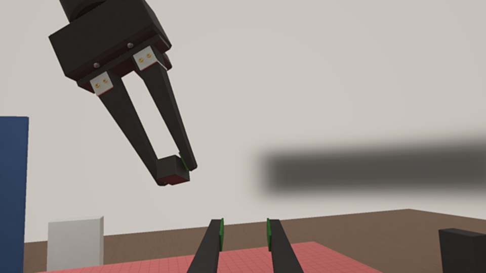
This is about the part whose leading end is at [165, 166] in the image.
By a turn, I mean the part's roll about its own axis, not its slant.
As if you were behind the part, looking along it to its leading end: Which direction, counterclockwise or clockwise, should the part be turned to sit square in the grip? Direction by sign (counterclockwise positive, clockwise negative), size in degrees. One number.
-16

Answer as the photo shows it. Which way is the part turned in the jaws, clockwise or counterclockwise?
Clockwise

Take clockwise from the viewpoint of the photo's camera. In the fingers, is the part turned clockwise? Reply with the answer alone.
Yes
